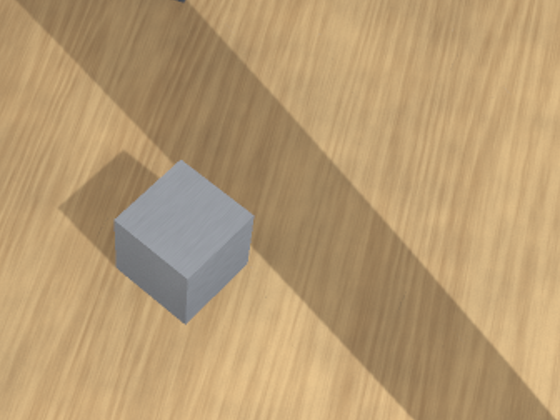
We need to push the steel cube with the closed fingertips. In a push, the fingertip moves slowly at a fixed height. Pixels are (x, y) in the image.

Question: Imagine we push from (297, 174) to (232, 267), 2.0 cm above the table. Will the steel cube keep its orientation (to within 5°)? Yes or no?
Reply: No
